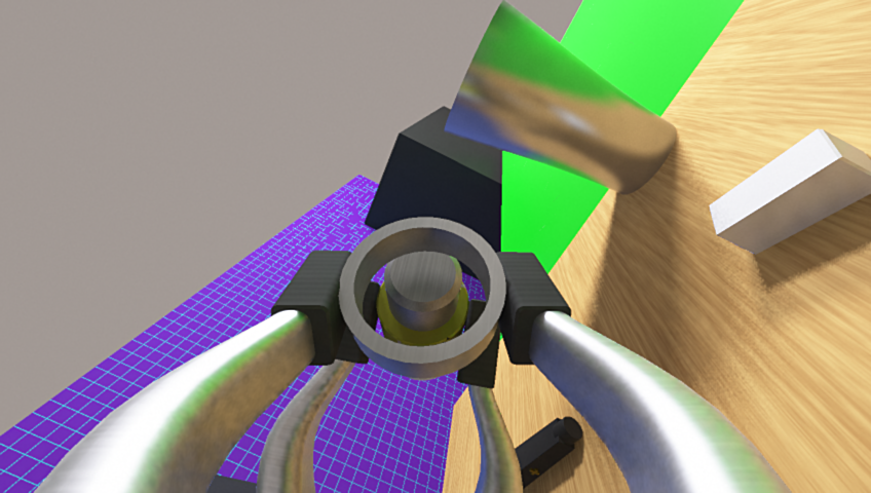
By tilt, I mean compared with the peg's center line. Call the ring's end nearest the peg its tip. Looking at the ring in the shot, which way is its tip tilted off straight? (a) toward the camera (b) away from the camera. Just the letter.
a
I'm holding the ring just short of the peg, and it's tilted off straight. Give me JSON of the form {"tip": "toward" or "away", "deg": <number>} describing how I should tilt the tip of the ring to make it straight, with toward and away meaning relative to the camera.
{"tip": "away", "deg": 3}
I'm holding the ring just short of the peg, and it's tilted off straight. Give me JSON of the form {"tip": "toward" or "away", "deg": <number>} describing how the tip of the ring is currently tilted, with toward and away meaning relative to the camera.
{"tip": "toward", "deg": 3}
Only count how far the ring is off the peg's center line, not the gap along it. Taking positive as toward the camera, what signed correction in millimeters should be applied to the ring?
-13.5 mm
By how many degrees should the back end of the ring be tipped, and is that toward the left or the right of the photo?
3°, toward the right.
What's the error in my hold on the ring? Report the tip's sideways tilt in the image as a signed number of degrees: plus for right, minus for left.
3°
